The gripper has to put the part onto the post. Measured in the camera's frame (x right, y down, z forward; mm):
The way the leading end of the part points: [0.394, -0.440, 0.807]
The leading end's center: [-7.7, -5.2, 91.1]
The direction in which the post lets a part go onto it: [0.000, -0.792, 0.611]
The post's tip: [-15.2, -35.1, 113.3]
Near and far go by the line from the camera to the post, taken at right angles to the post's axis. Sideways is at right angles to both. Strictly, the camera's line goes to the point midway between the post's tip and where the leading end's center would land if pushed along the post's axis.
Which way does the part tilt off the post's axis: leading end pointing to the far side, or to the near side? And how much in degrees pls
Far side, 20°
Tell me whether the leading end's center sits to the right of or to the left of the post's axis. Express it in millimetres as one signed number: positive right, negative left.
7.5
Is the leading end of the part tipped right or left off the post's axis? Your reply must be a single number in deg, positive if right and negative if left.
27
